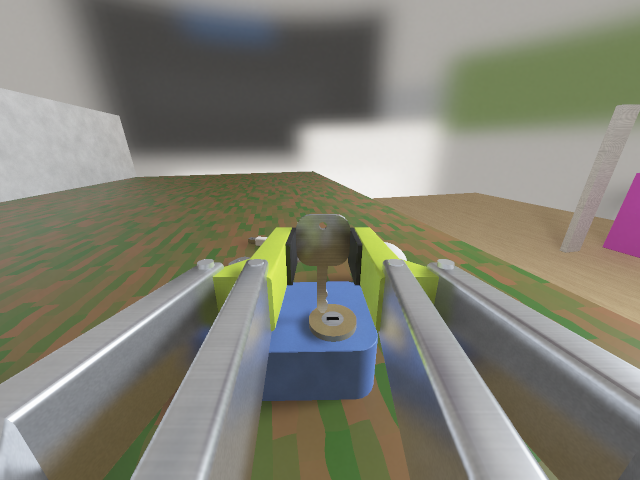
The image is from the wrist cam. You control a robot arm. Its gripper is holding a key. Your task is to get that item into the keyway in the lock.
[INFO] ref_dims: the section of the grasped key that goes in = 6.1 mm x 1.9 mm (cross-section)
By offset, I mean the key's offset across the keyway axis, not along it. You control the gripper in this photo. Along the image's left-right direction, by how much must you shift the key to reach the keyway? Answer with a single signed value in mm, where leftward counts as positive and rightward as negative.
-6 mm

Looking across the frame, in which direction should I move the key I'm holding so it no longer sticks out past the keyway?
To the right.

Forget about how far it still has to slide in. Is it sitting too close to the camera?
No

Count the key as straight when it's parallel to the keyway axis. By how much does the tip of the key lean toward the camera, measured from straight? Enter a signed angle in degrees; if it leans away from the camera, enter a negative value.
3°

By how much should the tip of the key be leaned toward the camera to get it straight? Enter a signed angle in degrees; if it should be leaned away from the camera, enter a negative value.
-3°
